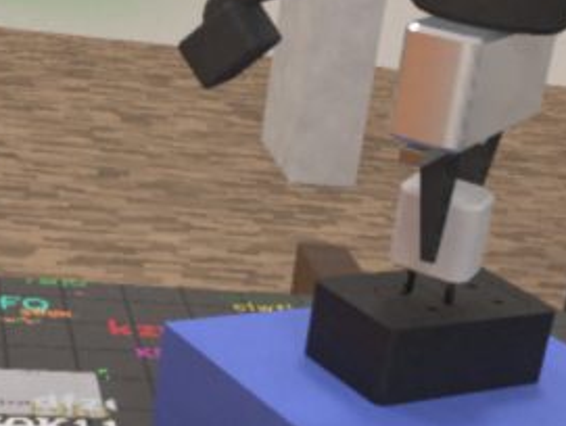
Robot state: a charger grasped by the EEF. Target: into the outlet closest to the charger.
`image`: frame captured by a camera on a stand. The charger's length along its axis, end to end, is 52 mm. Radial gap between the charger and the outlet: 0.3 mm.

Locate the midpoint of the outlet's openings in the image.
x=418, y=300
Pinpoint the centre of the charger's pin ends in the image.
x=428, y=296
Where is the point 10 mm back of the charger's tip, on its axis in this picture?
x=431, y=276
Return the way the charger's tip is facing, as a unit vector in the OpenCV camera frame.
[-0.12, 0.82, 0.56]
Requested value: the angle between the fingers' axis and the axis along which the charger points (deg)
7
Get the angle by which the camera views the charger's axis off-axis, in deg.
63
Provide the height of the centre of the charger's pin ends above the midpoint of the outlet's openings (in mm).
1.8
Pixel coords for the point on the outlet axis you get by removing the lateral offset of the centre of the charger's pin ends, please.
x=419, y=297
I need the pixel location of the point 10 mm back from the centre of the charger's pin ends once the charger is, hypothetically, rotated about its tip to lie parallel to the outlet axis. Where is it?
x=432, y=275
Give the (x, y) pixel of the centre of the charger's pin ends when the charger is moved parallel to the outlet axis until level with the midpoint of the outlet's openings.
x=427, y=300
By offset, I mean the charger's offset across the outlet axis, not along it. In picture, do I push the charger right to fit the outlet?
No
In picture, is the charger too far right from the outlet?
Yes
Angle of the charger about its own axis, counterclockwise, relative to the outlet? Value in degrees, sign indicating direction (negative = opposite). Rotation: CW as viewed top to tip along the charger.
30
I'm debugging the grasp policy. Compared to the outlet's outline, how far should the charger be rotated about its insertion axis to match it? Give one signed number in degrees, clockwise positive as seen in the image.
30°
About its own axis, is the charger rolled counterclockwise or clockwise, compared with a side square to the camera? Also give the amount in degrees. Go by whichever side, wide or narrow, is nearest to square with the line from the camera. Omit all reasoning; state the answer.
18° clockwise
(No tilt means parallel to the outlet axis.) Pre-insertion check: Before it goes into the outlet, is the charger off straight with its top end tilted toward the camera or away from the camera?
Its top end is tilted 7° toward the camera.
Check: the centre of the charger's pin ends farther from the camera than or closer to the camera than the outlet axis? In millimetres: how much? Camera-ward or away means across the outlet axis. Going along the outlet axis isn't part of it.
Can't tell exactly from this view: somewhere between 3.0 mm closer and 9.0 mm farther. I'd look again from closer, or from another side.
